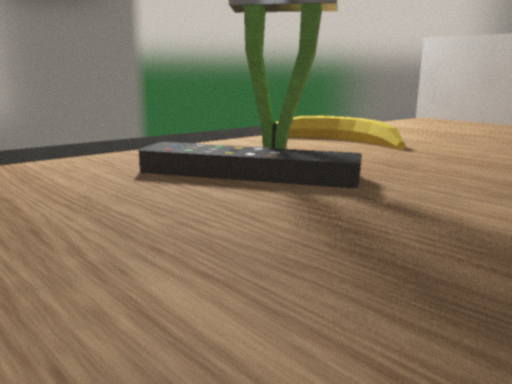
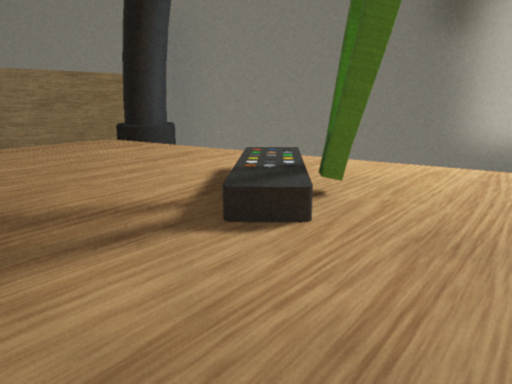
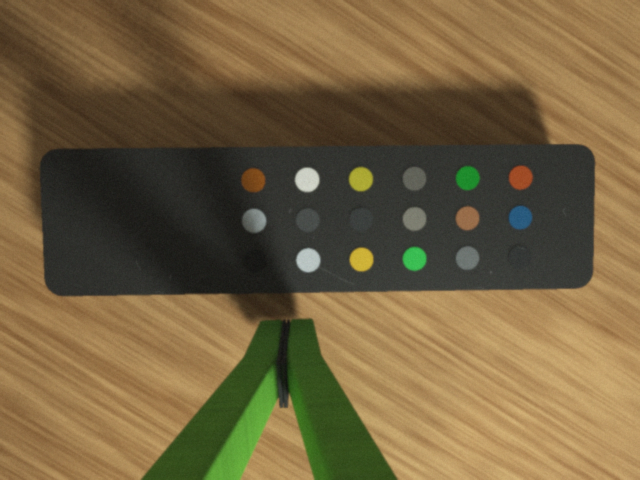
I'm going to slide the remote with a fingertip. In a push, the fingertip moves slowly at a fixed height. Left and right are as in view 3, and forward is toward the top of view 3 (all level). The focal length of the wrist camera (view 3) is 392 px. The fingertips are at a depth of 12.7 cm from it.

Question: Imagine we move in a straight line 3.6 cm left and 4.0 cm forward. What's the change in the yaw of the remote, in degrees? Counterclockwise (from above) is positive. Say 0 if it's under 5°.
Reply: -19

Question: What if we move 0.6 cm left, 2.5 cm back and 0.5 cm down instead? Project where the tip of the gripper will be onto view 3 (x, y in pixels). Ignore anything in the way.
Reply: (270, 407)
